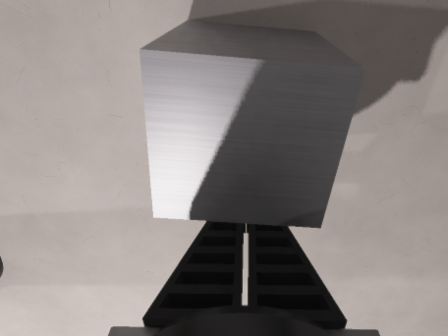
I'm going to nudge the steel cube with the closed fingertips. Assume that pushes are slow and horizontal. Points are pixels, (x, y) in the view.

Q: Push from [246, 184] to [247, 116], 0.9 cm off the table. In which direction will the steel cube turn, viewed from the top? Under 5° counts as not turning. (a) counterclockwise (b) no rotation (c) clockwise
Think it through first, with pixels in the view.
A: In the view, it goes mostly up.
The center of mass is at [245, 111]. Projected to the push's height, it's at [246, 91].
The push's line passes through the center of mass.
Pushing up, through the center of mass, slides it with almost no turn.
Answer: b
